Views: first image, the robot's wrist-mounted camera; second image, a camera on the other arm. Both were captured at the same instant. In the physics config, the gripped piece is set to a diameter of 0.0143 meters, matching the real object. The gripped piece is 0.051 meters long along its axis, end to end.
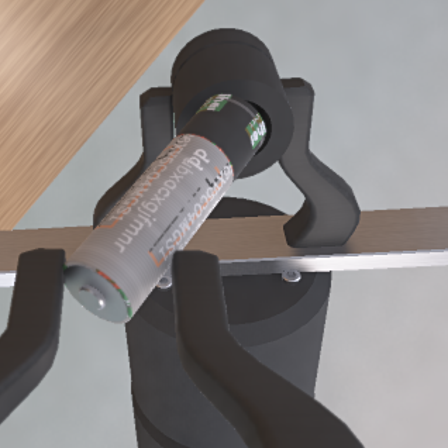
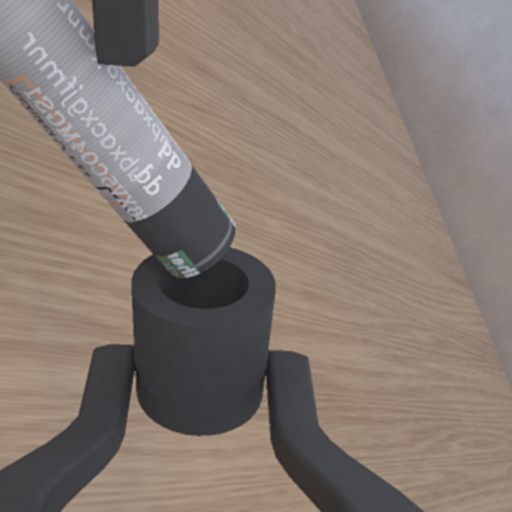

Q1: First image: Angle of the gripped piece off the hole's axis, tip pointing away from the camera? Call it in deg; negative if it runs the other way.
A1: -1
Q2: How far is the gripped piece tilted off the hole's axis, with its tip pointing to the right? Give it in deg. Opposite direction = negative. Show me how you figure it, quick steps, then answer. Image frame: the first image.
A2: Tip at (234, 122)
50 mm back along its center line: (94, 294)
If it were straight, that would be at (273, 298)
The difference has a component of 179.5 px to the left
At about 6.37 px/mm, that's 179.5 / 6.37 = 28.2 mm
Its tail end leans asin(28.2 / 50) = 34° that way, so its tip points to the right
Final answer: 34
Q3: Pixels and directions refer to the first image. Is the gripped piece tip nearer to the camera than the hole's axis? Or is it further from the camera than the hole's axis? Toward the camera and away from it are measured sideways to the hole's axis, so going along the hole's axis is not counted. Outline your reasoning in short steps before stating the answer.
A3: The first image: tip at (234, 122), hole at (234, 132)
The second image: tip at (201, 247), hole at (203, 281)
Let g be the gap along the axis, d the offset away from the first image's camera, and s the offset to the right in the first image
s ≈ 0.3 mm
In the first image it looks -1.9 mm out along the axis: 0.54 g + 0.84 d = -1.9
In the second image it looks 5.9 mm out along the axis: 0.82 g - 0.56 d + 0.12 s = 5.9
Solving: g = 3.9 mm, d = -4.8 mm
Final answer: Nearer
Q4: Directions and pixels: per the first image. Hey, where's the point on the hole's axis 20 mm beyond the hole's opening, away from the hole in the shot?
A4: (246, 187)
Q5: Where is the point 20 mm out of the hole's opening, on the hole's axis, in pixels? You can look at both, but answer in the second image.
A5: (207, 174)
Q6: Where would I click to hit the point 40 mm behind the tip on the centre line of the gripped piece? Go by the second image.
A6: (46, 54)
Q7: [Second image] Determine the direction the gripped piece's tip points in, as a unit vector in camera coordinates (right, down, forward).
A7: [0.53, 0.60, 0.59]
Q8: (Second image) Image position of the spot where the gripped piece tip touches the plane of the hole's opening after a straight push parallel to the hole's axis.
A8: (200, 266)
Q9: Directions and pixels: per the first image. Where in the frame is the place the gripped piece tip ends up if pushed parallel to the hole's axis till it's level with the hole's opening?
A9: (231, 113)
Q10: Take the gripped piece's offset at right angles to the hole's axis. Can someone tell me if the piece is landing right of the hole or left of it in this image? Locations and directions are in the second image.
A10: It's landing left of it.
